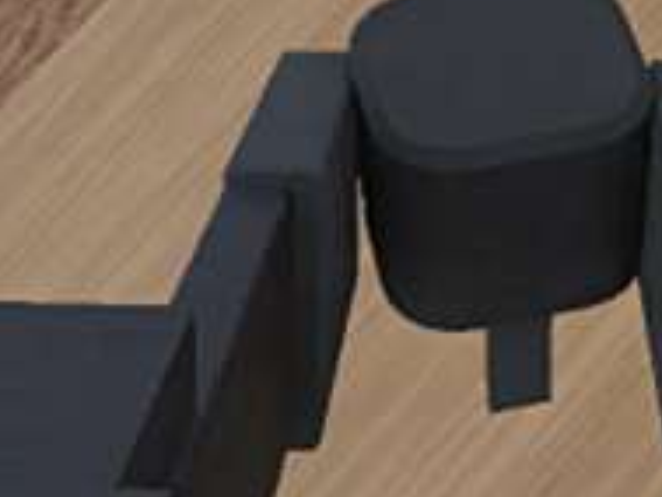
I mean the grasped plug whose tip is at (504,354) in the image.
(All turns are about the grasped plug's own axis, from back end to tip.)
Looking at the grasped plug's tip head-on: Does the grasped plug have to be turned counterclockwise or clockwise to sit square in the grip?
Counterclockwise

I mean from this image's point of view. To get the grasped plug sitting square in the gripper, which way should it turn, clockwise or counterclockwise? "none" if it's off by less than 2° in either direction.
Clockwise

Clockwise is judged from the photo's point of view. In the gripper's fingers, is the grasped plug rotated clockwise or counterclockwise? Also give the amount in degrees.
Counterclockwise, 14.6°
